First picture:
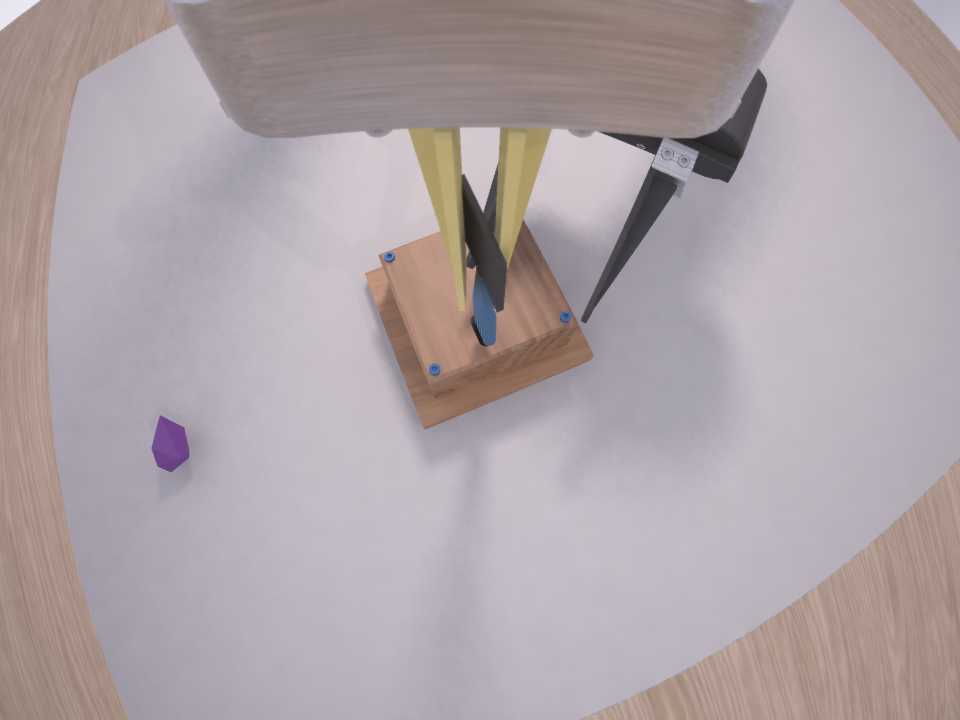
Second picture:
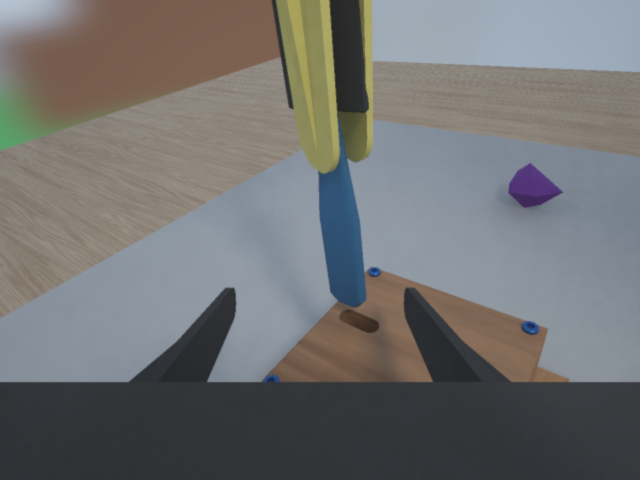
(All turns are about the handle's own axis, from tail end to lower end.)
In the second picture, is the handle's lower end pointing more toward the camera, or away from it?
Away

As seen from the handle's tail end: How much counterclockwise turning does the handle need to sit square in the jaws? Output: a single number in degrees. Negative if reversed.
-22
